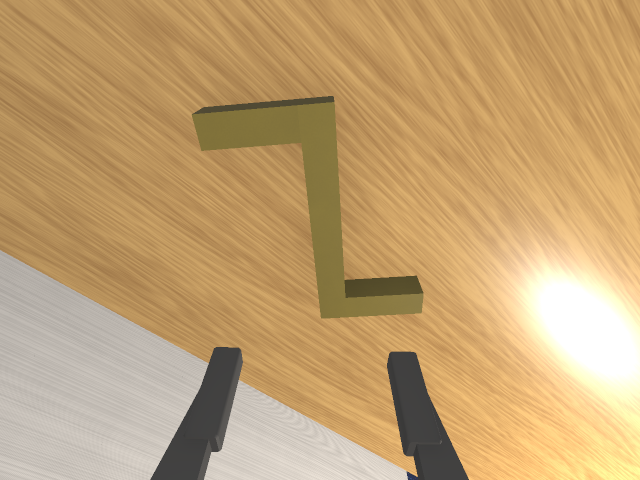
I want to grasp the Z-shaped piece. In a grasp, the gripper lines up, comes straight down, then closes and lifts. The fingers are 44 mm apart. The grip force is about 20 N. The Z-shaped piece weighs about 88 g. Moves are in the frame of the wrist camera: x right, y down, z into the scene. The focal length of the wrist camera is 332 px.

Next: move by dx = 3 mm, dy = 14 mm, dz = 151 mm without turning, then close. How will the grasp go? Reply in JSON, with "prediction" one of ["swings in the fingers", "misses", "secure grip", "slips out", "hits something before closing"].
{"prediction": "hits something before closing"}
